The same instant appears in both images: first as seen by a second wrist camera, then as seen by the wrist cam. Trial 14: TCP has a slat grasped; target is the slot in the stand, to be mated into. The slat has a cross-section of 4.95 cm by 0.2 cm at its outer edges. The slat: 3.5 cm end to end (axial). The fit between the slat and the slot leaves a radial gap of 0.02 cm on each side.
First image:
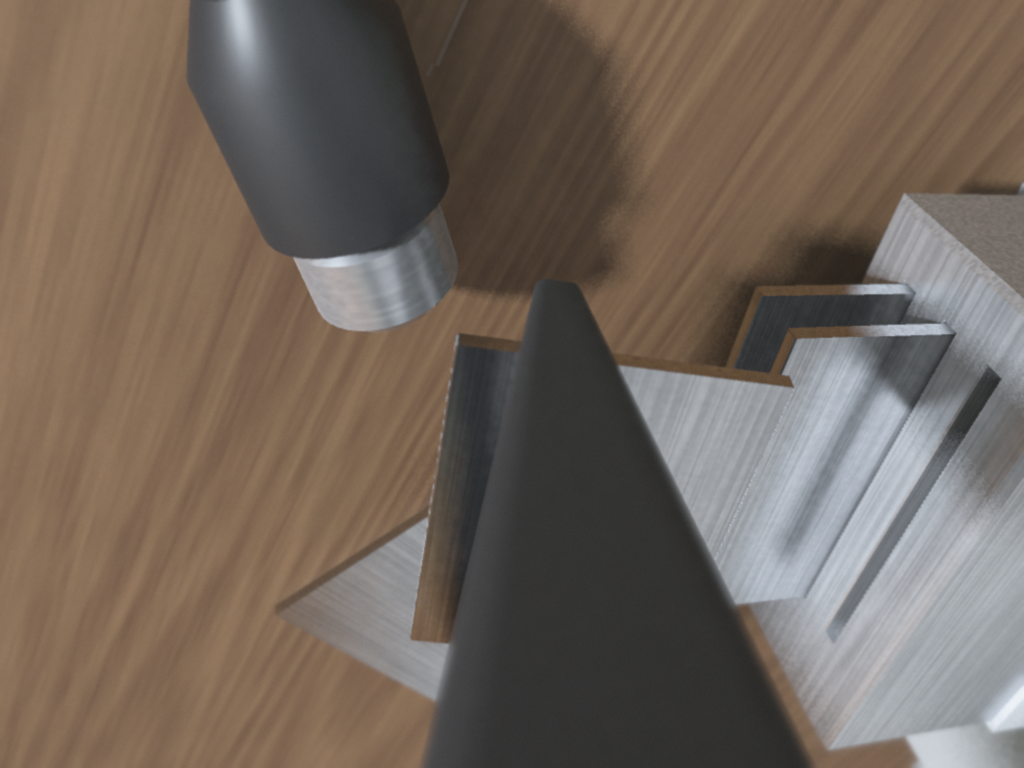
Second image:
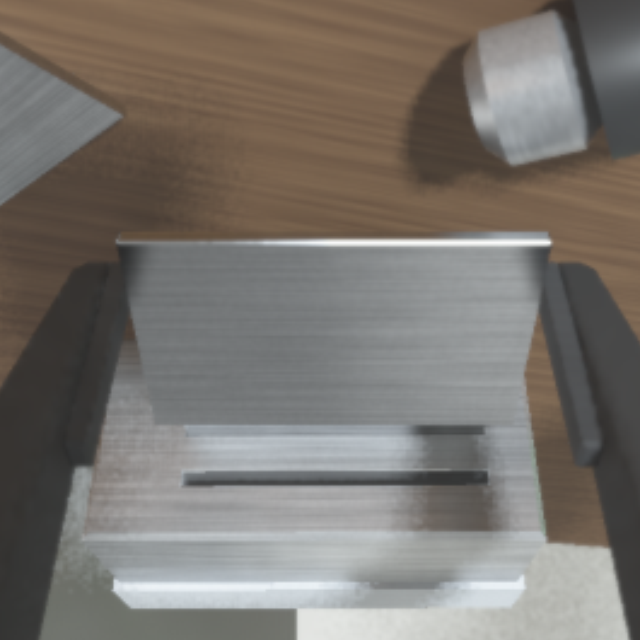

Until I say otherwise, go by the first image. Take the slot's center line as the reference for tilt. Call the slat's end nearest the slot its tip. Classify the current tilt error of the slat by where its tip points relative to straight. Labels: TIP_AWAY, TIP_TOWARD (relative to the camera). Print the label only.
TIP_TOWARD
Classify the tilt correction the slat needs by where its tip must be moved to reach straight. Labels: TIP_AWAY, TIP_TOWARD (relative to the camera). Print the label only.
TIP_AWAY
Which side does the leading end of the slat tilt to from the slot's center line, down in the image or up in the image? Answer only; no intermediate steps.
Down
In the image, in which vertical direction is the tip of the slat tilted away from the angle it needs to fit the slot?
Down
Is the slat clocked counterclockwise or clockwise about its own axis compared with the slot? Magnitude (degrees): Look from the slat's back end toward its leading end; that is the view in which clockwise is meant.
0.0°
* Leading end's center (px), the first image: (720, 539)
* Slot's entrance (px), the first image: (899, 522)
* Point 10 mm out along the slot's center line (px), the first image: (832, 529)
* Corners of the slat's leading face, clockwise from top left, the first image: (790, 377), (795, 389), (667, 664), (665, 651)
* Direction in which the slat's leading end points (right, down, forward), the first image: [0.99, 0.12, 0.10]
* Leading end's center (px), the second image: (334, 419)
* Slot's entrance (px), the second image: (335, 477)
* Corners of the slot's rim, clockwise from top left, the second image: (182, 471), (487, 469), (489, 484), (181, 485)
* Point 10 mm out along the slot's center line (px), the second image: (334, 457)
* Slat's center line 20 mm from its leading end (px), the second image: (334, 324)
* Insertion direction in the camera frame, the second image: [0.01, 0.60, 0.80]
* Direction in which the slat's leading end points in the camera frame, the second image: [0.00, 0.77, 0.63]
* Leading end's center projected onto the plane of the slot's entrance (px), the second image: (335, 477)
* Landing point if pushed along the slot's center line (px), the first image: (899, 521)
